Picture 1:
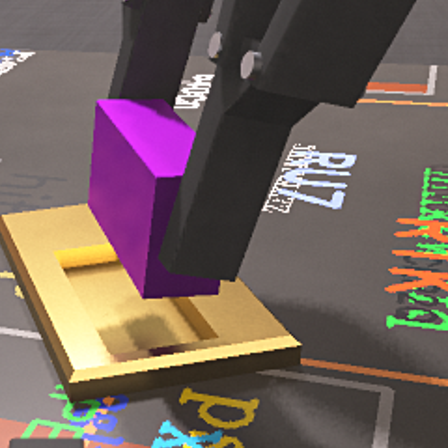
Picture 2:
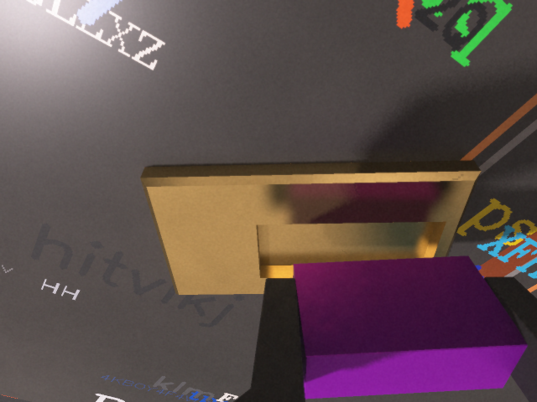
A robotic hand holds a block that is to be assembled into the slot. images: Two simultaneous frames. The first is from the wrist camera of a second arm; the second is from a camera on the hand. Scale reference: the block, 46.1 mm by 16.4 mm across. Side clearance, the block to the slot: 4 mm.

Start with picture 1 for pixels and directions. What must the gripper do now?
Swing the block's tail end 6° to the left, pivoting on its leading end. Move the block 4.6 mm to the left and 4.9 mm away from the viewer. Then guide it straight in.
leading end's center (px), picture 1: [147, 247]
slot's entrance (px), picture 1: [128, 290]
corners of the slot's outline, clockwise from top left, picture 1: [52, 251], [142, 238], [219, 337], [109, 355]
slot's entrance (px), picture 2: [346, 251]
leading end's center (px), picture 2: [376, 281]
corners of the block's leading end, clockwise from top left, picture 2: [293, 263], [467, 255], [452, 297], [292, 305]
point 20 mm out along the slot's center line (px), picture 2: [357, 308]
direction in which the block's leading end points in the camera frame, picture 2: [-0.04, -0.57, 0.82]
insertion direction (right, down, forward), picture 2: [0.01, -0.65, 0.76]
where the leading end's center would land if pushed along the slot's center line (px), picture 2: [367, 244]
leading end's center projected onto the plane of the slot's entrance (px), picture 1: [148, 299]
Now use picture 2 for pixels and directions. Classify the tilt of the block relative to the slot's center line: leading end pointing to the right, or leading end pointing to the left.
left
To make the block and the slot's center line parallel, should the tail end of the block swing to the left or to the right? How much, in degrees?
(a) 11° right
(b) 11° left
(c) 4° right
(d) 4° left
d
